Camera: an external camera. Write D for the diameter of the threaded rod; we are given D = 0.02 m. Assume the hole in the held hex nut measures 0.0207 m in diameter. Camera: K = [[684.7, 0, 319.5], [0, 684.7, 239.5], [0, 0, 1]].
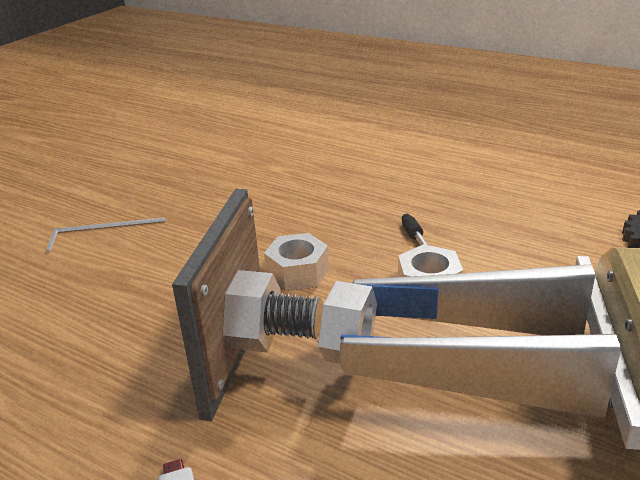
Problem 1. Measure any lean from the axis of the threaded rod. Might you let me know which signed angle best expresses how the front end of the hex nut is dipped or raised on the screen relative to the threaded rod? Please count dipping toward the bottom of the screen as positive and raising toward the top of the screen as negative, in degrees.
-4°

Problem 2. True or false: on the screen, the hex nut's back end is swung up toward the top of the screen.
False

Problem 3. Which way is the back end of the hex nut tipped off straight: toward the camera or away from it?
The back end is tipped toward the camera.

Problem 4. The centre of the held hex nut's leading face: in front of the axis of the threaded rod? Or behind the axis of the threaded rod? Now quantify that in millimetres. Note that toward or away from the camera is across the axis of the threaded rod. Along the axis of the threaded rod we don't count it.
Can't tell exactly from this view: probably between 5.0 mm in front and 6.0 mm behind. I'd look again from closer, or from another side.
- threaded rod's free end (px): [319, 318]
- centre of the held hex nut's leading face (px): [330, 321]
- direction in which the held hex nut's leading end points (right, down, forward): [-0.95, -0.14, 0.29]
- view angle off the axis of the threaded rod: 79°
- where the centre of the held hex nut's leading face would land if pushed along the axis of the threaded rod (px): [319, 319]
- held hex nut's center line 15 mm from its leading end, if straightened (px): [363, 324]
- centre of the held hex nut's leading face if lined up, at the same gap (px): [330, 319]
